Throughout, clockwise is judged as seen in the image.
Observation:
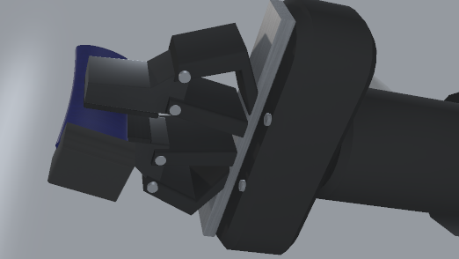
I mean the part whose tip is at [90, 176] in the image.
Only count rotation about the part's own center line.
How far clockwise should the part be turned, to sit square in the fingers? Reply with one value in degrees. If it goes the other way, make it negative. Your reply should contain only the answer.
-9.5

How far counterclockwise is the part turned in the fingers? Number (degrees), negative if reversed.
-9.5
